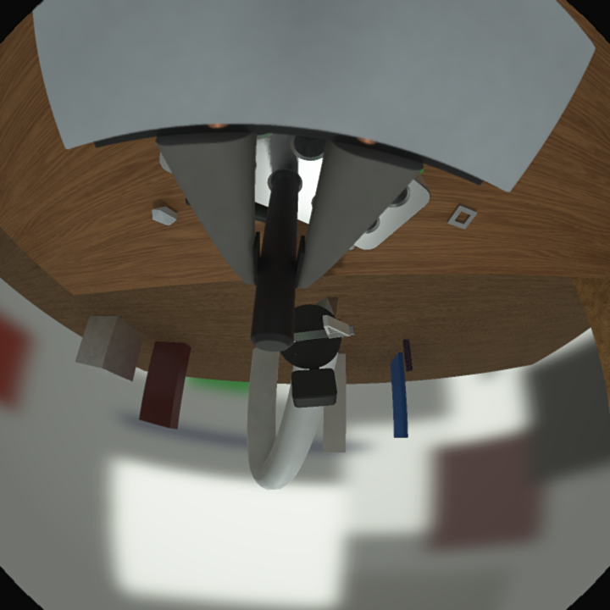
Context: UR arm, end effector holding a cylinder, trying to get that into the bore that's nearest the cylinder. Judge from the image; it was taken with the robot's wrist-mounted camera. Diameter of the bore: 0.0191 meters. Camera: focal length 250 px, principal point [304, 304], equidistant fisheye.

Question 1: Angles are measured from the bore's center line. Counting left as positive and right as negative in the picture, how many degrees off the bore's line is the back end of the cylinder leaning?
-2°
